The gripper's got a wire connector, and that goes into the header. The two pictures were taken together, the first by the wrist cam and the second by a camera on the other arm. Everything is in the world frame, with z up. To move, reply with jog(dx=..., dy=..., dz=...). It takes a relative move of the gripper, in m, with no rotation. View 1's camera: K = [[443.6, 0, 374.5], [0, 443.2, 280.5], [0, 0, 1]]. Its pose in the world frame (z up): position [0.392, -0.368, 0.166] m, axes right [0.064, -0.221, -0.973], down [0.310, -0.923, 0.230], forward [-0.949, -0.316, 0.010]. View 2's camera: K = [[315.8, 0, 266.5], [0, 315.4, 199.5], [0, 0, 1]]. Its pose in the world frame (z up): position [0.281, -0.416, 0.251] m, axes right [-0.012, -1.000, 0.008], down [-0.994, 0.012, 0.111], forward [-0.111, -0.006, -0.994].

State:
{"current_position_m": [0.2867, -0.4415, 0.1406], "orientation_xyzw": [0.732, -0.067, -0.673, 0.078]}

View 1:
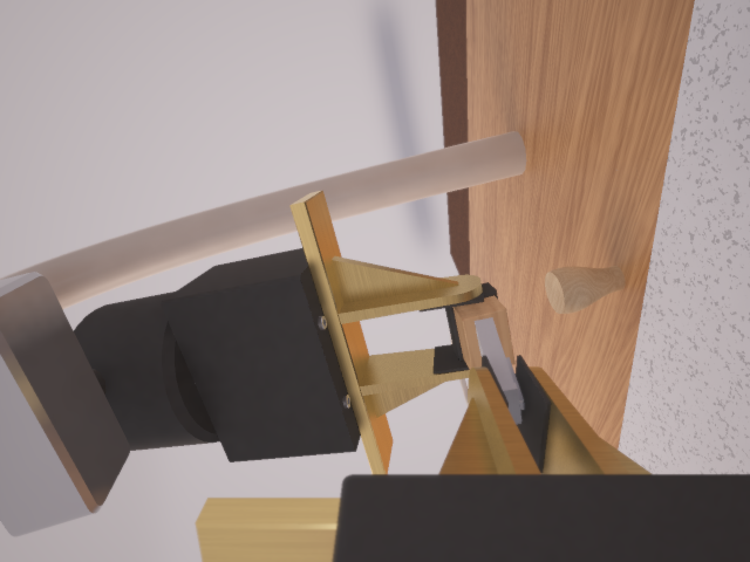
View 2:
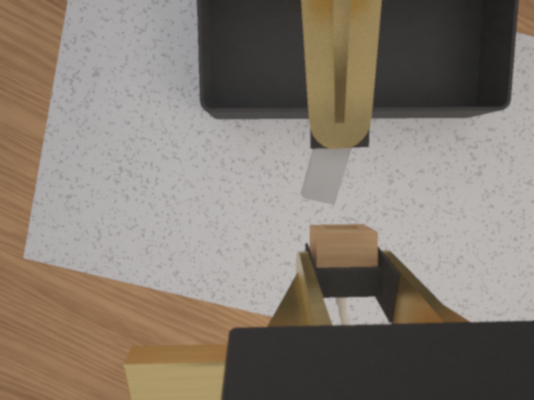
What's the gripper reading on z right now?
0.1406
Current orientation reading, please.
[0.732, -0.067, -0.673, 0.078]
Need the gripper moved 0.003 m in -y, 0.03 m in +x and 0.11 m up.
jog(dx=0.0300, dy=-0.0030, dz=0.1100)
